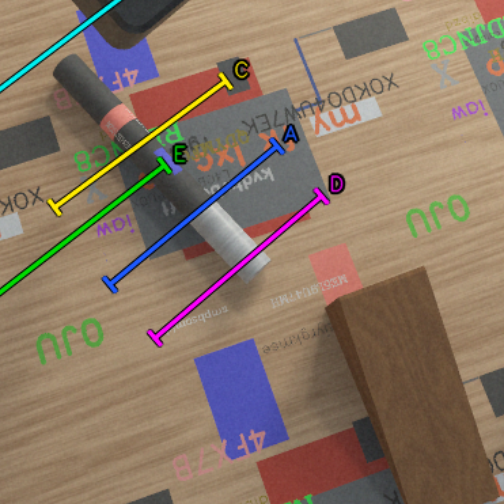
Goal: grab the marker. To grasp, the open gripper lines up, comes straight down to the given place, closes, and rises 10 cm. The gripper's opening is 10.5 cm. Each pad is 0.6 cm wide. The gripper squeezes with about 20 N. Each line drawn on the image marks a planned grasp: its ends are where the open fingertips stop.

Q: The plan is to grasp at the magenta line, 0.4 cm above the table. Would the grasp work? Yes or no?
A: Yes
